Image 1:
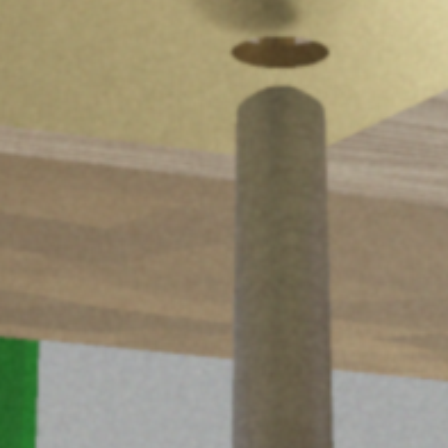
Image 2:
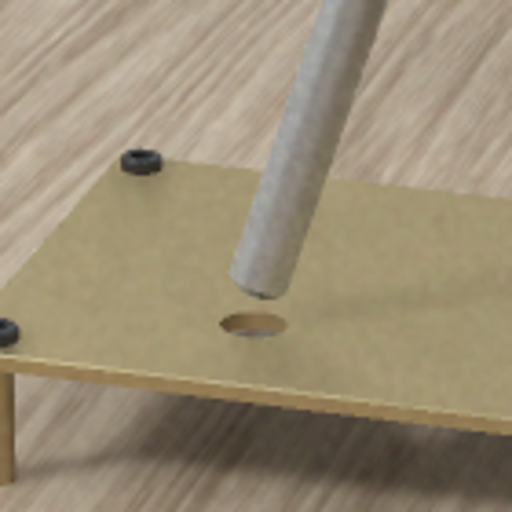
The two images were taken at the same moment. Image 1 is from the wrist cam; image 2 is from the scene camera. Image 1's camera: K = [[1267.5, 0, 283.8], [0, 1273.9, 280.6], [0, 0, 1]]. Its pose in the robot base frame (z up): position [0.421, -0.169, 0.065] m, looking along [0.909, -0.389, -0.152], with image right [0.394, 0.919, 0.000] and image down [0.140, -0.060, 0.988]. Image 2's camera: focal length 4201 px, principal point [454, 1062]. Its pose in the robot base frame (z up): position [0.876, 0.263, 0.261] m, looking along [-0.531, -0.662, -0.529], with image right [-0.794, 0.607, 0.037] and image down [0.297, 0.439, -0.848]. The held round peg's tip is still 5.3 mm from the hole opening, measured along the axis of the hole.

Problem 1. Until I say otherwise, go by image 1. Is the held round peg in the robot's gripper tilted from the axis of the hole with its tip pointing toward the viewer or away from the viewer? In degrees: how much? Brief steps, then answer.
If it were straight, the held round peg would be seen about 73° from end-on
It's seen about 55° from end-on
Its rear end leans 73 - 55 = 18° toward the viewer, so its tip points away from the viewer
So: 18° away
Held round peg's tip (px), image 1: [280, 103]
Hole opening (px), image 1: [280, 53]
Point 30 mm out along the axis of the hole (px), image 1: [280, 347]
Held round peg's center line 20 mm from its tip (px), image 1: [281, 280]
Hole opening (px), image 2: [253, 324]
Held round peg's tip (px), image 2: [255, 290]
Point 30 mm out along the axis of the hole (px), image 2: [256, 130]
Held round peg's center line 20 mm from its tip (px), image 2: [298, 165]
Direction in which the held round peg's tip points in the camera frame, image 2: [-0.34, 0.83, 0.44]
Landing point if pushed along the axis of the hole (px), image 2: [254, 324]
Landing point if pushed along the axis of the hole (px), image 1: [280, 52]
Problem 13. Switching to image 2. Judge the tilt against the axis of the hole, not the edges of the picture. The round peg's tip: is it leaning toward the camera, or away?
toward
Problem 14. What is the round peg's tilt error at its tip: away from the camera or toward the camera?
The tip is off by 4° toward the camera.
